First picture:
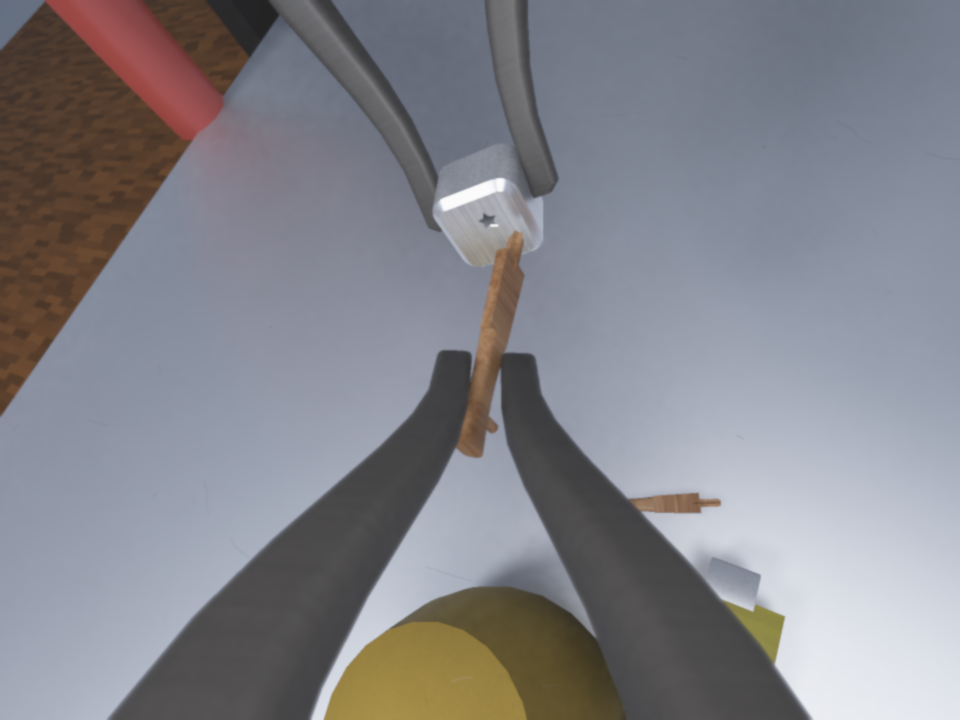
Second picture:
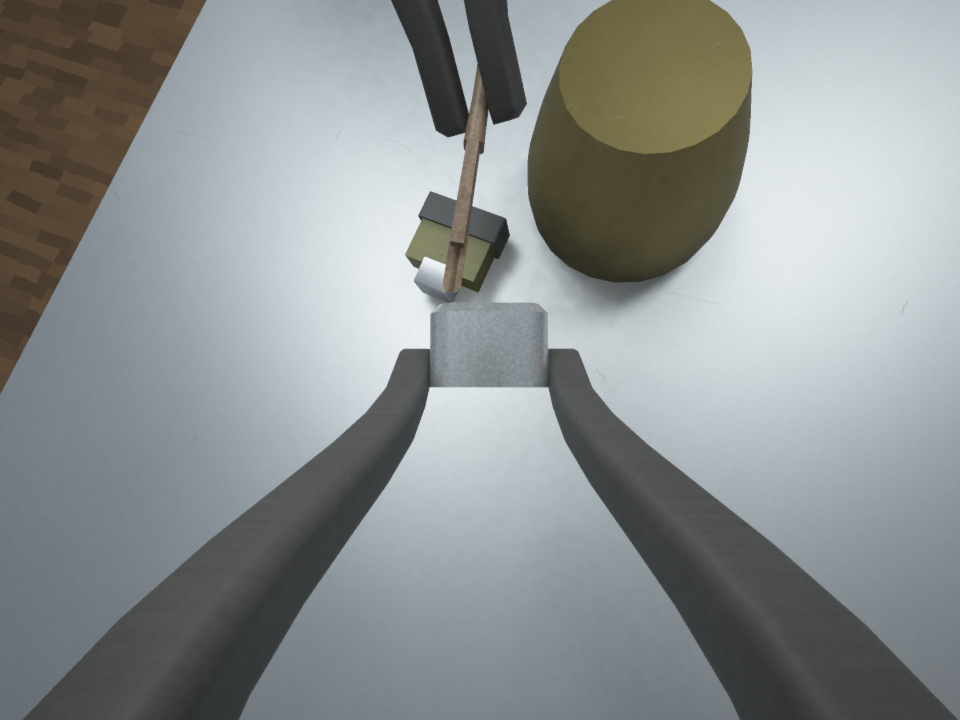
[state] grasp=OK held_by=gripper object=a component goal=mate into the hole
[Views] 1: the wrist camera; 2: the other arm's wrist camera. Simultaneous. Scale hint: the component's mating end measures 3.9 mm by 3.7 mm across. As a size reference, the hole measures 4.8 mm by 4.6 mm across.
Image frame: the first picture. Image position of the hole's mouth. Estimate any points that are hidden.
(487, 221)
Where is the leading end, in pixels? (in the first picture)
(517, 233)
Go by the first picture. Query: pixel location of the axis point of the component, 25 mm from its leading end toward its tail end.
(498, 316)
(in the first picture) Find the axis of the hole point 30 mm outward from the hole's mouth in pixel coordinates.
(479, 314)
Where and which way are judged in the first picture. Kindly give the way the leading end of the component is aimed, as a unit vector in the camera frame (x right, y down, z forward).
[0.20, -0.84, 0.51]
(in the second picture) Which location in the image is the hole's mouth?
(482, 307)
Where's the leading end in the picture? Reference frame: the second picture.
(450, 291)
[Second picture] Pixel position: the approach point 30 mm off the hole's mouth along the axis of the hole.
(482, 161)
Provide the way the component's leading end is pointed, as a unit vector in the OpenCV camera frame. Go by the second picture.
[-0.15, 0.99, -0.04]
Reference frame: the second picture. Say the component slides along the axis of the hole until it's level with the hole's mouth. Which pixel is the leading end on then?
(450, 310)
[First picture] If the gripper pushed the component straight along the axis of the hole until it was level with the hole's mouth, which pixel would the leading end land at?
(518, 223)
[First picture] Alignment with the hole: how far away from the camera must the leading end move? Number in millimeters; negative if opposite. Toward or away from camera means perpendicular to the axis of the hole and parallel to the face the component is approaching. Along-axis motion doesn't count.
-0.1
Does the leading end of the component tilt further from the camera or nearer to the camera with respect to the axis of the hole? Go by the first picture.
Nearer
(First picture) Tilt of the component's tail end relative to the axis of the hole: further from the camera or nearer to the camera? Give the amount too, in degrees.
4 degrees further
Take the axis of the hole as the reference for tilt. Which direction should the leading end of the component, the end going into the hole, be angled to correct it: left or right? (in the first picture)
left
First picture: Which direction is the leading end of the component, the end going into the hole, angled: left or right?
right
